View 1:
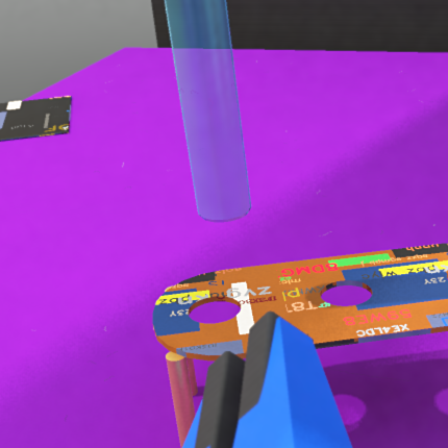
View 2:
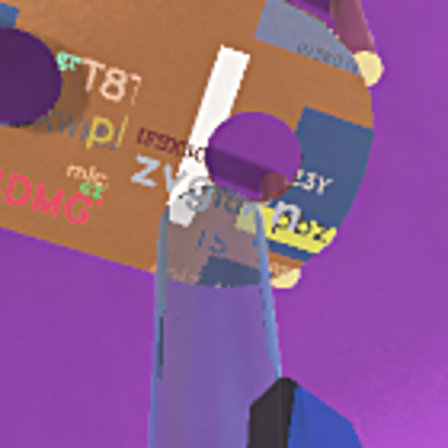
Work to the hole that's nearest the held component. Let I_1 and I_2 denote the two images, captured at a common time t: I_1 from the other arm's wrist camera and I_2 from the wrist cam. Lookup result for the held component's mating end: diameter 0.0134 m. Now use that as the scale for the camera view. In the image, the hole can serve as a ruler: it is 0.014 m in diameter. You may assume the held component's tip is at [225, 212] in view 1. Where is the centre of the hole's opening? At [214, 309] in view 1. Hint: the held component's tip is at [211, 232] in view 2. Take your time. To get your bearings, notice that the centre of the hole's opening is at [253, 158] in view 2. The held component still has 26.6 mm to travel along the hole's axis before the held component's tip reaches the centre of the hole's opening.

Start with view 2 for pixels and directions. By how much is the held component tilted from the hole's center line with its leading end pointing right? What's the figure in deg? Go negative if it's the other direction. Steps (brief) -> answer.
Leading end at [211, 232]
30 mm back along its center line: [215, 352]
If it were straight, that would be at [210, 348]
The difference has a component of 5.7 px right
At about 9.46 px/mm, that's 5.7 / 9.46 = 0.6 mm
Its rear end leans asin(0.6 / 30) = 1° that way, so its leading end points left
=> -1
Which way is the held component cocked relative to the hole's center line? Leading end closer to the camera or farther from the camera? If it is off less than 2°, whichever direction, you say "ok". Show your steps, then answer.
If it were straight, the held component would be seen about 24° from end-on
It's seen about 25° from end-on
Its rear end leans 25 - 24 = 1° farther from the camera, so its leading end points closer to the camera
=> ok
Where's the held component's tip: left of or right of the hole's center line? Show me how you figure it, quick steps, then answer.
Leading end at [211, 232], hole at [253, 158]
Gap along the axis ≈ 26.6 mm
Pushed straight in, it lands at [212, 155]
Its miss has a component of 40.5 px left
Scale that way ≈ 6.99 px/mm
Offset = 40.5 / 6.99 = 5.8 mm
=> left
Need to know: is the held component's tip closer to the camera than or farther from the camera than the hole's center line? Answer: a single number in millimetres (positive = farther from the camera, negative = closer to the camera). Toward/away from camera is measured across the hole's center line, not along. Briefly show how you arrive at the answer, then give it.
View 2: leading end at [211, 232], hole at [253, 158]
View 1: leading end at [225, 212], hole at [214, 309]
Let g be the gap along the axis, d the offset away from view 2's camera, and s the offset to the right in view 2
s ≈ -5.8 mm
In view 2 it looks 8.8 mm out along the axis: 0.36 g + 0.93 d + 0.04 s = 8.8
In view 1 it looks 23.8 mm out along the axis: 0.87 g + 0.47 d - 0.17 s = 23.8
Solving: g = 26.5 mm, d = -0.6 mm
=> -0.6
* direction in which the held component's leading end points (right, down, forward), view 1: [0.07, 0.87, 0.48]
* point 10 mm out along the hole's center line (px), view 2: [254, 185]
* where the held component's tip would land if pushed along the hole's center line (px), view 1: [235, 304]
